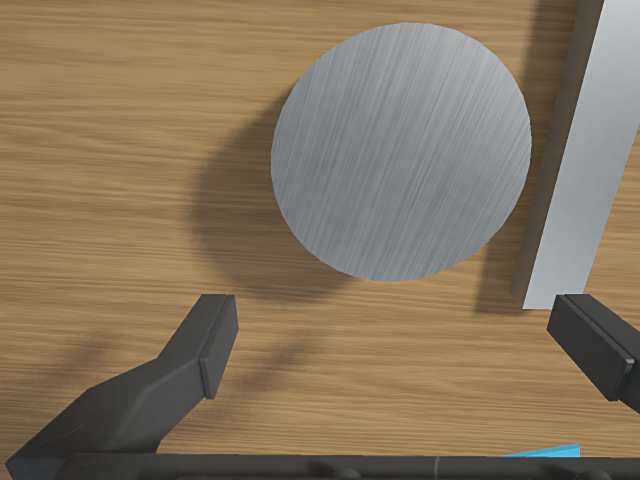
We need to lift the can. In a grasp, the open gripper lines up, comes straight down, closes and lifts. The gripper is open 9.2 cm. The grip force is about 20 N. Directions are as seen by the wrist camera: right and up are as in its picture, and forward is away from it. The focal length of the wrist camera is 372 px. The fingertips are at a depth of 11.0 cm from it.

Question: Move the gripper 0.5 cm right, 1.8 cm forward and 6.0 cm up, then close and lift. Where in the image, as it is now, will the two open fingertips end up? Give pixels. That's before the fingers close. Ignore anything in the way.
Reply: (264, 127) and (533, 125)

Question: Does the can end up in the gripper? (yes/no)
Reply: yes
